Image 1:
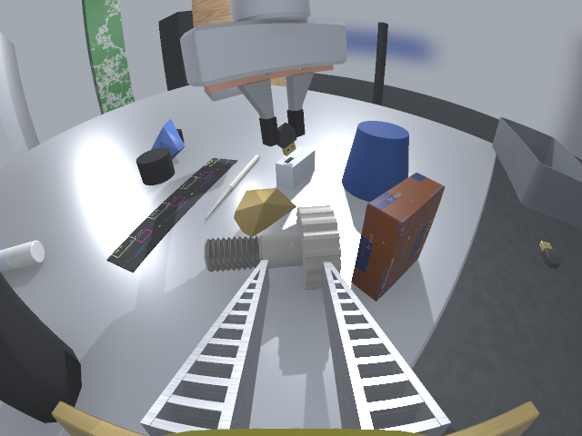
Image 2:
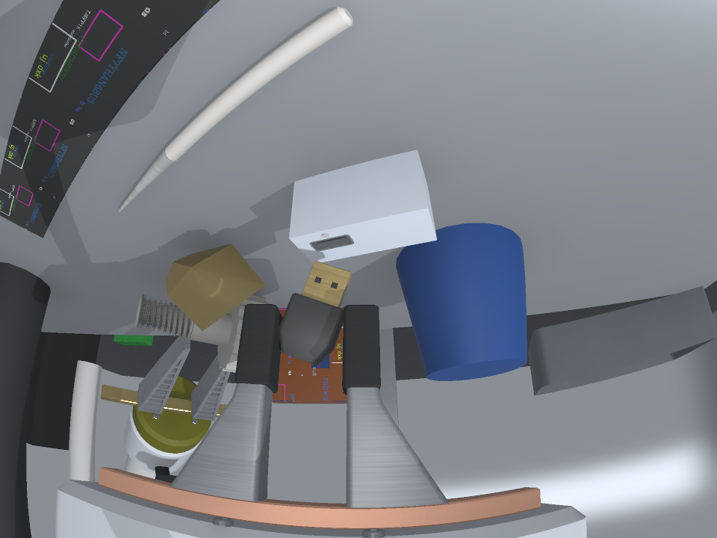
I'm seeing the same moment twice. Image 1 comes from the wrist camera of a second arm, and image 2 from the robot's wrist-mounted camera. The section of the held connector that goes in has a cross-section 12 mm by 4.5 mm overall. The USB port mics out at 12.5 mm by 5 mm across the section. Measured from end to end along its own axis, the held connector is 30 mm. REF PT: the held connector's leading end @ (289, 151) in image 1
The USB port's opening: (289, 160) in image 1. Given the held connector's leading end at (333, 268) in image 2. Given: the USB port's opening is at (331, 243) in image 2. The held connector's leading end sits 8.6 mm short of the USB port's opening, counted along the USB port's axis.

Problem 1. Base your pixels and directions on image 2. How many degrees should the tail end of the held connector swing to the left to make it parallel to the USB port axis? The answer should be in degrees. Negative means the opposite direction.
-20
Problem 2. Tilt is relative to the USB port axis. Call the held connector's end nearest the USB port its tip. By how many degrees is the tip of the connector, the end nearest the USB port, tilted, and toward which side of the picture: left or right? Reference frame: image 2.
20° to the right
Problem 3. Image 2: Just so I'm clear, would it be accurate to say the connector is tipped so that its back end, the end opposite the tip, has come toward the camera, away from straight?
No
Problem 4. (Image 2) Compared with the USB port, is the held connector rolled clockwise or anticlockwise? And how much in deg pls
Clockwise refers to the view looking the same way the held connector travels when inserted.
19° clockwise
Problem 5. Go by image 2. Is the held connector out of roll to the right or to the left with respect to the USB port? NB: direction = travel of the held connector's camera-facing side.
right
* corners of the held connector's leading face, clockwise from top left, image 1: (283, 154), (293, 147), (296, 149), (286, 156)
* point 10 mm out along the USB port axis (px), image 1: (288, 150)
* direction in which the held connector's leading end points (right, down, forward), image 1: [0.18, 0.51, 0.84]
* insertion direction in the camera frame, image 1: [0.01, 0.78, 0.63]
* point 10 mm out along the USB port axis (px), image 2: (331, 270)
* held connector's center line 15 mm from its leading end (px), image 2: (316, 312)
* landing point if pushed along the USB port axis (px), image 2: (333, 244)
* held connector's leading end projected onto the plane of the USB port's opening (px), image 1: (290, 160)
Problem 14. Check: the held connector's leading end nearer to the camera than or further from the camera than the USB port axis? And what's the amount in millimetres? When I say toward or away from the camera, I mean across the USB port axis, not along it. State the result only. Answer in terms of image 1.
0.4 mm nearer
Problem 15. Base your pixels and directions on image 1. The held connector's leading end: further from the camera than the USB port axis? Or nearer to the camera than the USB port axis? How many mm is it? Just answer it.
0.4 mm nearer
